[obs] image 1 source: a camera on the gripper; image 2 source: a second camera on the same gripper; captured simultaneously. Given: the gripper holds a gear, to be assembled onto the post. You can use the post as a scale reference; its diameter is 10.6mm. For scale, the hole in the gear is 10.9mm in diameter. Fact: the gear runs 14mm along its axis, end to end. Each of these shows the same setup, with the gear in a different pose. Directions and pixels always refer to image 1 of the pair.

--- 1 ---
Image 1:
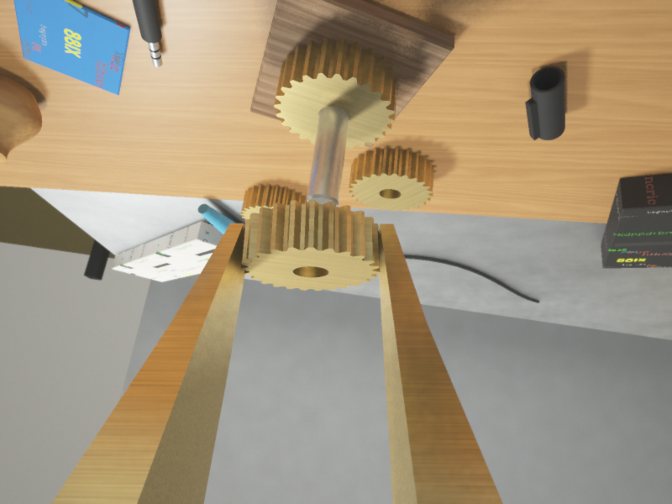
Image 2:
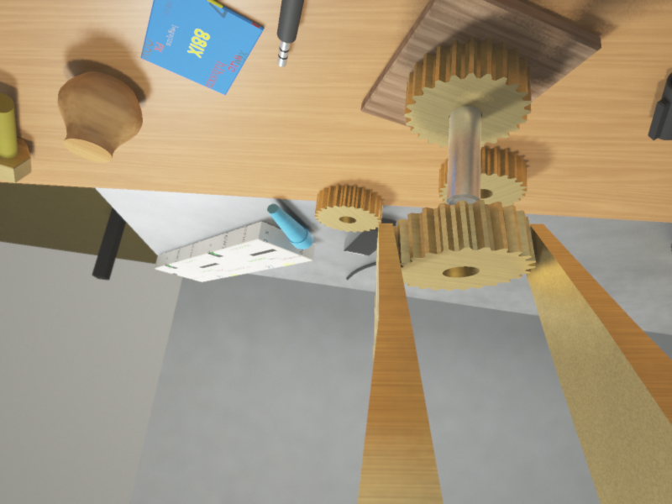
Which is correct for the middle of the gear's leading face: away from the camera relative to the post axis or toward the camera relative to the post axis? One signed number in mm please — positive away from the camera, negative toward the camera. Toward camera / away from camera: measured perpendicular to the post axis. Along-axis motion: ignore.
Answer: -0.3

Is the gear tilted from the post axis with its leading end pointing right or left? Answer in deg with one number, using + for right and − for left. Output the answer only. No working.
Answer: -6
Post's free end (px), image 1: (322, 203)
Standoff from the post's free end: 9.8 mm

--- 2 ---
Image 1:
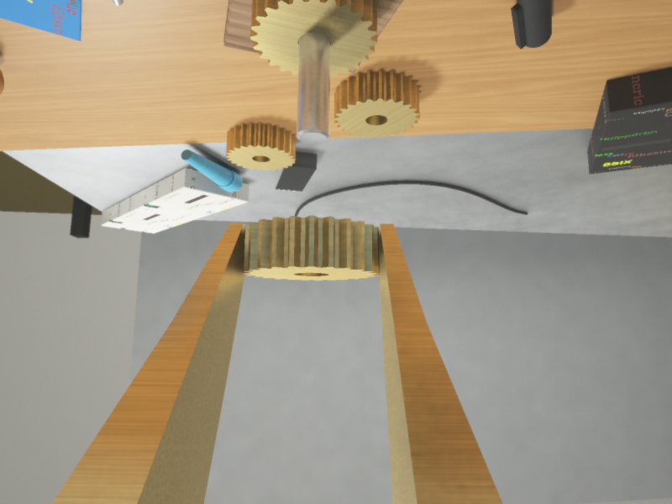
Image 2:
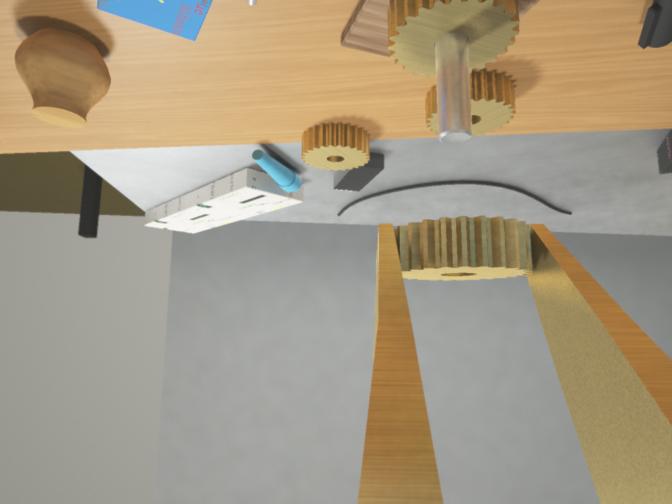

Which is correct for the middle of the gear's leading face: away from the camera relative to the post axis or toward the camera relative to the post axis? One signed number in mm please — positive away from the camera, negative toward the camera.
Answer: 2.2

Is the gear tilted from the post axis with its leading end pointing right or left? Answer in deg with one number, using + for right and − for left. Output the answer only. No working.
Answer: 0
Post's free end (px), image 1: (312, 138)
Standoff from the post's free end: 29.7 mm

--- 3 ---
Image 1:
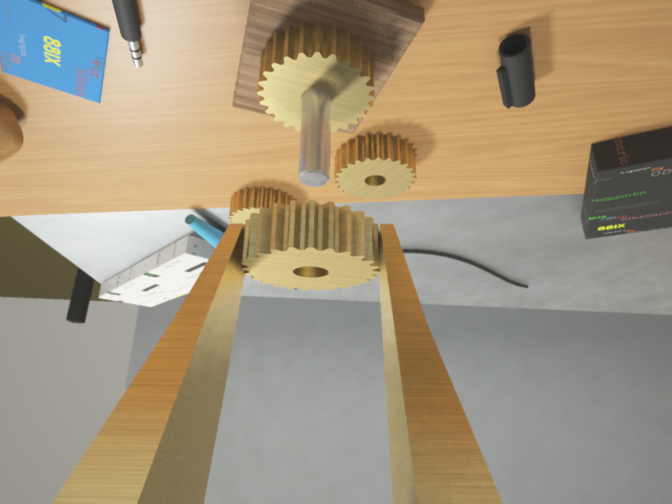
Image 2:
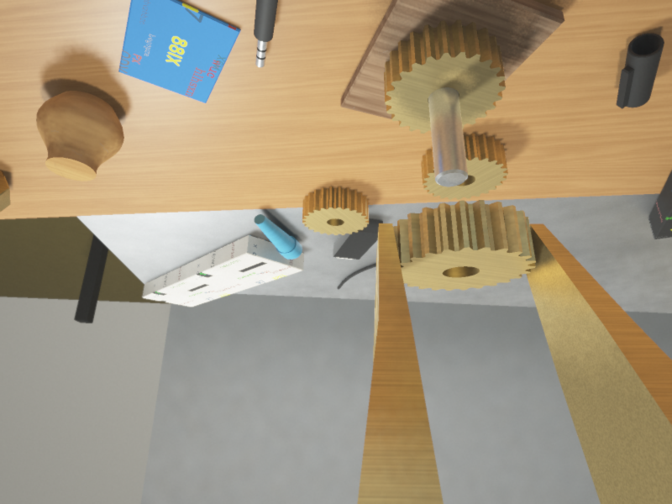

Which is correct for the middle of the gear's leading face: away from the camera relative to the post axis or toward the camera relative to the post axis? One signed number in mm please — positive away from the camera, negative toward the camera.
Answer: 0.0

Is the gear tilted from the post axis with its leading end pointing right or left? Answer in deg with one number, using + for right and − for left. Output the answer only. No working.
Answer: 0
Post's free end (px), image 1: (313, 179)
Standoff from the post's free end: 18.3 mm
